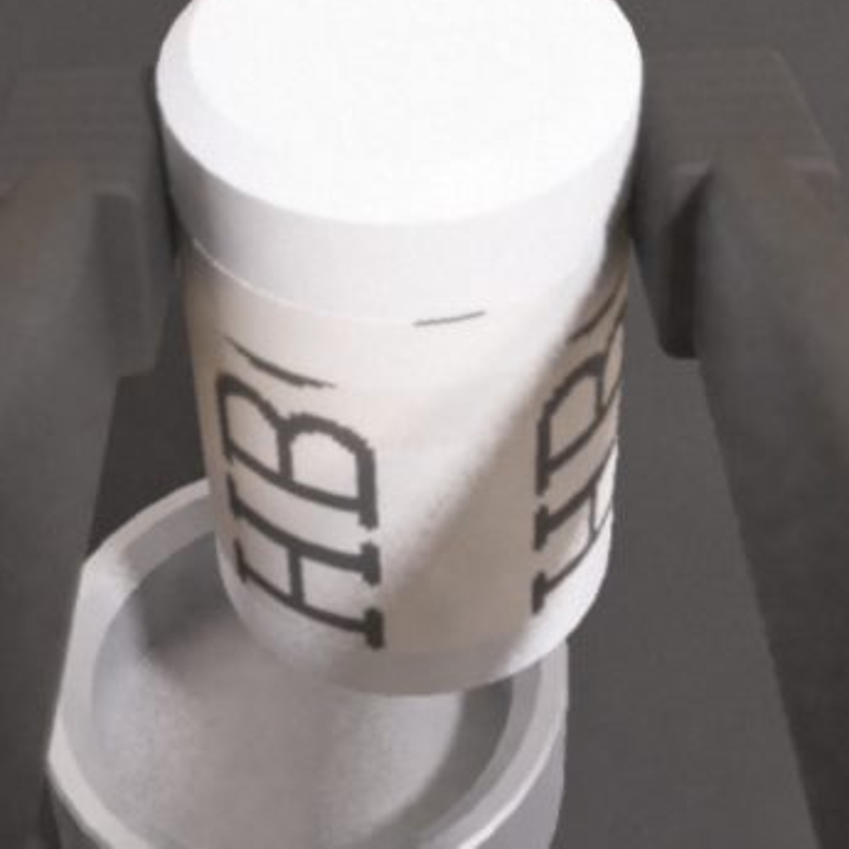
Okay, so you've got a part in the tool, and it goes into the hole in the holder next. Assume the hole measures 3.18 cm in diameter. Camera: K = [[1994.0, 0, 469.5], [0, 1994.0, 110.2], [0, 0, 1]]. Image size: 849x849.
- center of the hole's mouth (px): (301, 658)
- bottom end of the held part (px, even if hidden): (414, 547)
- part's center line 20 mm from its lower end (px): (408, 353)
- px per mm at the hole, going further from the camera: 11.3
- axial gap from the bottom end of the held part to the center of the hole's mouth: 0.0106 m
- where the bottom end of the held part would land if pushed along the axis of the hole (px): (417, 636)
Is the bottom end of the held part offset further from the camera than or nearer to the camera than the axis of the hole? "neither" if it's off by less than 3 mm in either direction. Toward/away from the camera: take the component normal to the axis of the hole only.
neither
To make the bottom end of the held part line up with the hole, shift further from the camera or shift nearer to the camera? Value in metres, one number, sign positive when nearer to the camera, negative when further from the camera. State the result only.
+0.0011
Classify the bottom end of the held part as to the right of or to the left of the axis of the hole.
right
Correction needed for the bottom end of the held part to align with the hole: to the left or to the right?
left
